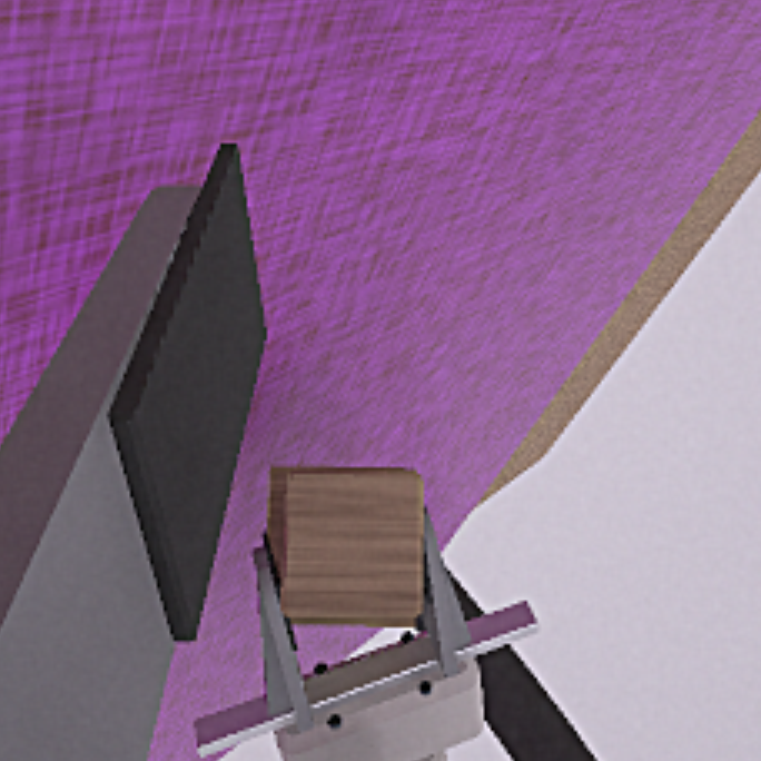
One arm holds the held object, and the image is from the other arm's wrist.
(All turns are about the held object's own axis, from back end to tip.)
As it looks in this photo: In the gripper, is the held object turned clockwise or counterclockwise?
Clockwise
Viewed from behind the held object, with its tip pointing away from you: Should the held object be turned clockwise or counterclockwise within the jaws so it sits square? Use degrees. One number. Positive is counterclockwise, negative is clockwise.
-19
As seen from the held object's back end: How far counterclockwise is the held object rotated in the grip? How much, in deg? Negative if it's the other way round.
19
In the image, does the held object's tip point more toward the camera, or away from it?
Toward
